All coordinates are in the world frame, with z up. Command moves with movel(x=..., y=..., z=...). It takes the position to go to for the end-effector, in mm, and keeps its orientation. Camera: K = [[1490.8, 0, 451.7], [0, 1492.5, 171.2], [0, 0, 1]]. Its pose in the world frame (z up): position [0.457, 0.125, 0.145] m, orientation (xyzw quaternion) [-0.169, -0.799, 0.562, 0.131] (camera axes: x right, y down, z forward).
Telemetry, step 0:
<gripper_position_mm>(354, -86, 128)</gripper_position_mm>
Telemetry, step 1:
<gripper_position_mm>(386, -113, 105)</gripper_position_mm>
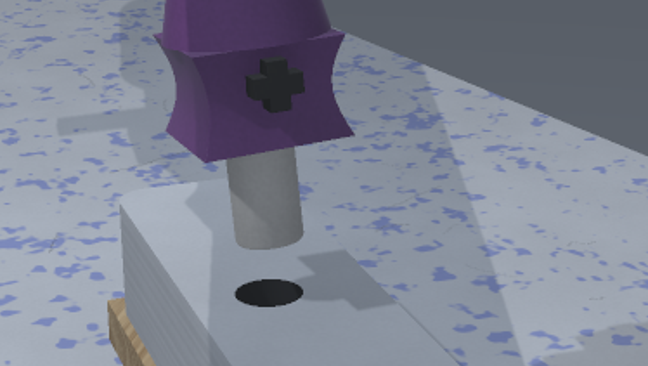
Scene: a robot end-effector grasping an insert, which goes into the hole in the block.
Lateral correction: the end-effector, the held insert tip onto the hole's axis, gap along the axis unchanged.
movel(x=386, y=-115, z=105)
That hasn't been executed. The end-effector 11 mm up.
movel(x=386, y=-113, z=116)
